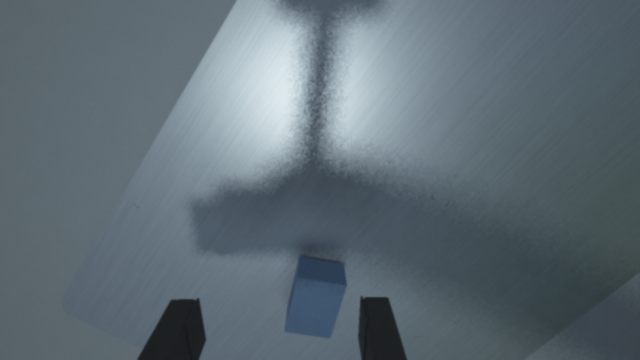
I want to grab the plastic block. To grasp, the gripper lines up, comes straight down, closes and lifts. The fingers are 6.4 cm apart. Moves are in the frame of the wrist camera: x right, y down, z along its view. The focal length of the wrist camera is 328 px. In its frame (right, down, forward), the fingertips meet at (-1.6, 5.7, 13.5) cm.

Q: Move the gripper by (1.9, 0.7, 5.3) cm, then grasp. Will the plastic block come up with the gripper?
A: Yes

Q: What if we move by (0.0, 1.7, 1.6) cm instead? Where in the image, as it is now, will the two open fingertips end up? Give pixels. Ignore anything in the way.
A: (215, 340) and (355, 338)

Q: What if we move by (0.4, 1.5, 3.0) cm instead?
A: (232, 324) and (360, 323)
